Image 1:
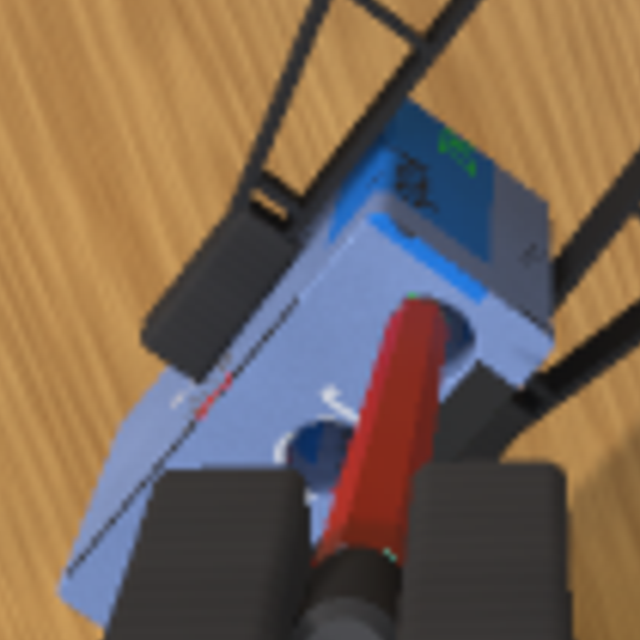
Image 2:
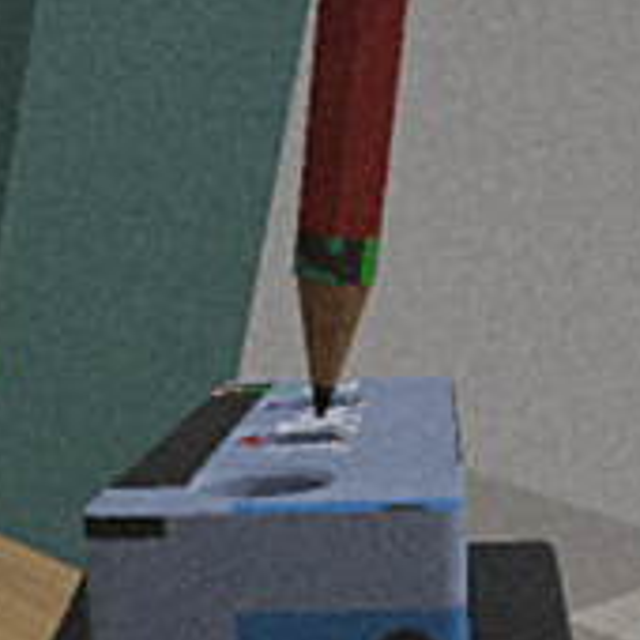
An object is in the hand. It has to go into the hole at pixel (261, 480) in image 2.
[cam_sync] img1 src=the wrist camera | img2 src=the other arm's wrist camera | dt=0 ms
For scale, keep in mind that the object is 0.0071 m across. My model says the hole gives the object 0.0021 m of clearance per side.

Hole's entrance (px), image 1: (431, 344)
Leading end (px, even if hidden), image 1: (422, 305)
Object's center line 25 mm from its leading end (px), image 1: (415, 339)
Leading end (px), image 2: (320, 416)
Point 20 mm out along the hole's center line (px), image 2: (250, 241)
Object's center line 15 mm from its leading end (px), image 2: (339, 231)
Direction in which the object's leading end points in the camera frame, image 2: [-0.13, 0.92, 0.38]
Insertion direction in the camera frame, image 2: [0.02, 0.98, 0.18]
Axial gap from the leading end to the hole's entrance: 6 mm
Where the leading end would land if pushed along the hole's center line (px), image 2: (322, 495)
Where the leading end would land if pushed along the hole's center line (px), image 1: (424, 285)
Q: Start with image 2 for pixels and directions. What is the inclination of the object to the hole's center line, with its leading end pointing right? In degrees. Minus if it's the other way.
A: -7.3
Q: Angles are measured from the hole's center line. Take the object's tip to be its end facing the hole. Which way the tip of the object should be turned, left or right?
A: It should be turned to the right.
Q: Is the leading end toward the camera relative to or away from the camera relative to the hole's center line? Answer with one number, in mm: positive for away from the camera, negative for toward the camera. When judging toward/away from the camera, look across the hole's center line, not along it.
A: -7
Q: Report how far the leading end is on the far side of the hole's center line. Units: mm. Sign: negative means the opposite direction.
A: -7
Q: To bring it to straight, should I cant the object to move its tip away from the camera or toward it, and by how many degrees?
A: Tip toward the camera, 13.1°
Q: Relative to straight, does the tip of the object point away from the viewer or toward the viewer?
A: away
